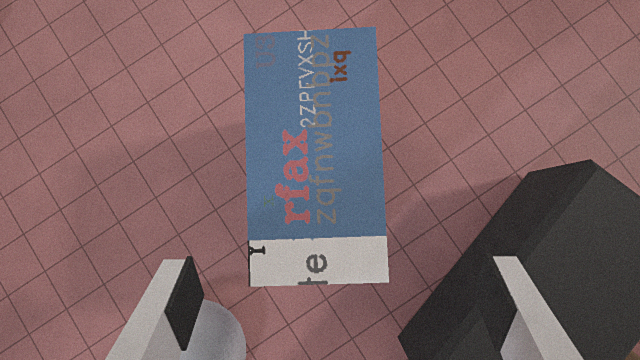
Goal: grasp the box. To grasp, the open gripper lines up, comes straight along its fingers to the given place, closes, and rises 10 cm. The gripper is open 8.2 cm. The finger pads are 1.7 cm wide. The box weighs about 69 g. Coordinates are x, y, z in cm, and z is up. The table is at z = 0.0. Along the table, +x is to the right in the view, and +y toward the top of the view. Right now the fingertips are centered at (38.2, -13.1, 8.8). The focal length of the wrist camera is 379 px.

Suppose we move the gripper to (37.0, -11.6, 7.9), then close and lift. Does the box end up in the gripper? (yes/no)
yes

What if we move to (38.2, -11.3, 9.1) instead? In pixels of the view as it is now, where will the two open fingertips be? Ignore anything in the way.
(196, 213) and (480, 209)
